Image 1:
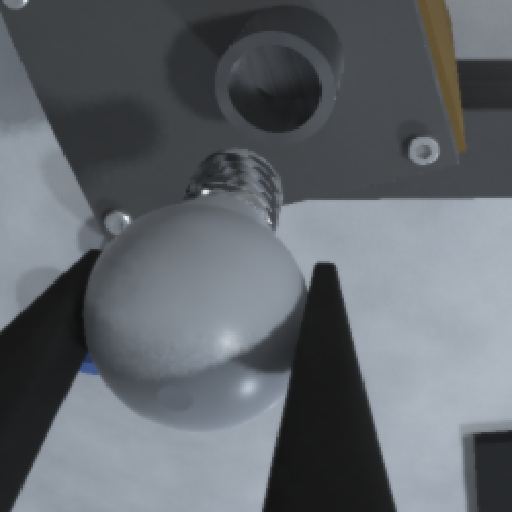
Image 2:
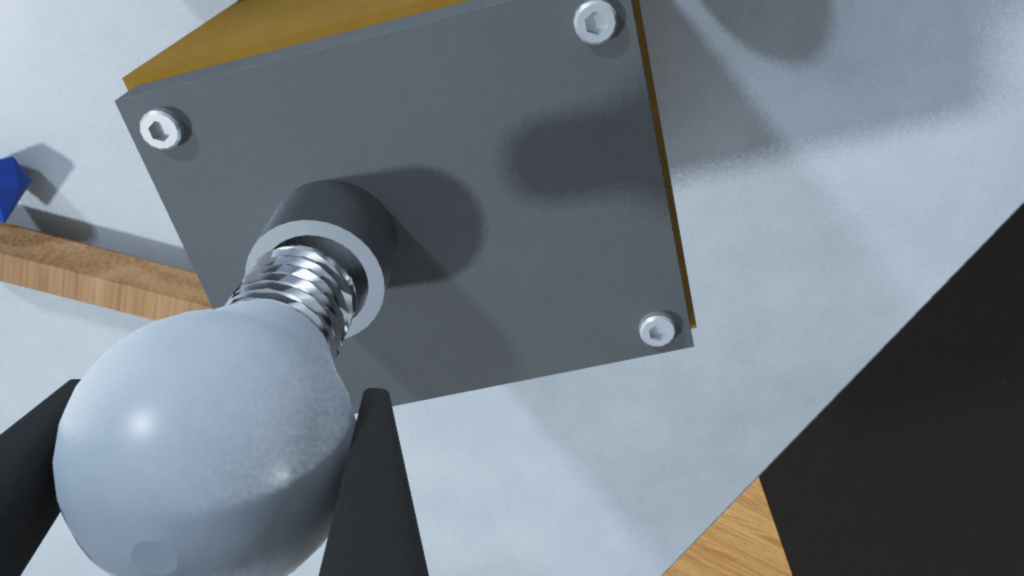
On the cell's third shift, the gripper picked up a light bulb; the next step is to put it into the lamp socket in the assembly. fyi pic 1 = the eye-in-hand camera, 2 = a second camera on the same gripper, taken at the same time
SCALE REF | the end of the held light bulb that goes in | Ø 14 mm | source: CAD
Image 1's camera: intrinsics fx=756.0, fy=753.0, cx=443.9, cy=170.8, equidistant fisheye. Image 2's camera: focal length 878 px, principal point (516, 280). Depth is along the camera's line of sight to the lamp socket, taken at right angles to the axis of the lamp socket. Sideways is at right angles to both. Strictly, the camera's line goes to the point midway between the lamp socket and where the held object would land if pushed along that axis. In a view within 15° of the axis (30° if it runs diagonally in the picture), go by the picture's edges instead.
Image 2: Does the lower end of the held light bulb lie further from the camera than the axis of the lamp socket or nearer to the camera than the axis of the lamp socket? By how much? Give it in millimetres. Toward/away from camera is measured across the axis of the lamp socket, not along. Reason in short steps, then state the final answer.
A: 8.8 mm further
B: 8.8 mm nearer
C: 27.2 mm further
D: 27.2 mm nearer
Image 2: leading end at (303, 293), lamp socket at (315, 283)
Image 1: leading end at (238, 187), lamp socket at (274, 89)
Let g be the gap along the axis, d the offset away from image 2's camera, and s the offset to the right in image 2
s ≈ -0.9 mm
In image 2 it looks 1.7 mm out along the axis: 0.52 g + 0.85 d + 0.01 s = 1.7
In image 1 it looks 15.4 mm out along the axis: 0.42 g - 0.91 d + 0.02 s = 15.4
Solving: g = 17.7 mm, d = -8.8 mm
=> B

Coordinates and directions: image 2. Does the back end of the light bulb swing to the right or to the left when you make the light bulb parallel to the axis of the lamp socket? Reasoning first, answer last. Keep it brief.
Leading end at (303, 293)
30 mm back along its center line: (214, 450)
If it were straight, that would be at (230, 451)
The difference has a component of 14.2 px to the left
At about 11.08 px/mm, that's 14.2 / 11.08 = 1.3 mm
Its back end leans asin(1.3 / 30) = 2° that way, so its leading end points to the right
=> right
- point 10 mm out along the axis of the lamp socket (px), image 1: (262, 114)
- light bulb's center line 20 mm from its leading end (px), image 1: (213, 266)
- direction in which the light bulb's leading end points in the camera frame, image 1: [-0.08, -0.47, 0.88]
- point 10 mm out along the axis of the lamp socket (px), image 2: (299, 318)
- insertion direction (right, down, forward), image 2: [0.01, -0.48, 0.88]
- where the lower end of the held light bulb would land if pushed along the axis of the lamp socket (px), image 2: (331, 231)
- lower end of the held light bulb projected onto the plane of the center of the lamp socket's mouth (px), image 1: (260, 135)
